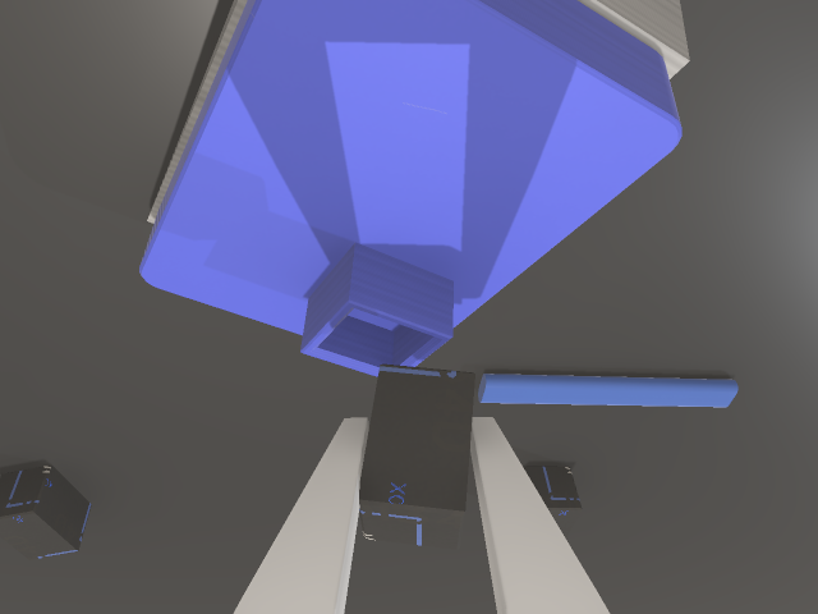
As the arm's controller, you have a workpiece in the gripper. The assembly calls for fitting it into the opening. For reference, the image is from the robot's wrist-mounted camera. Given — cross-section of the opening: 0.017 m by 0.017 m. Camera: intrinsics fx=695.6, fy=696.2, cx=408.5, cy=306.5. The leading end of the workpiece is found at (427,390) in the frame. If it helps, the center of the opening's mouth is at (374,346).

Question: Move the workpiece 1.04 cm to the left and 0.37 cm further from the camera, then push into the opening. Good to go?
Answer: No. Swing the workpiece's tail end 4.4 degrees to the right and 2.7 degrees further from the camera, pivoting on its leading end. Roll it 31.1 degrees clockwise, as seen from its tail end. Then make that move, and guide it straight in.
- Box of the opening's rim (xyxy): [316, 312, 435, 376]
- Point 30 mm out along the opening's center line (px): (361,498)
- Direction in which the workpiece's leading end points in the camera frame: [0.12, -0.79, 0.60]
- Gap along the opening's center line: 1.09 cm
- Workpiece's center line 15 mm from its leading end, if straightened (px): (424,470)
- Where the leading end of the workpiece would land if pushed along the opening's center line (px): (429,339)
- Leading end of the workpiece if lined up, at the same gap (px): (370,396)
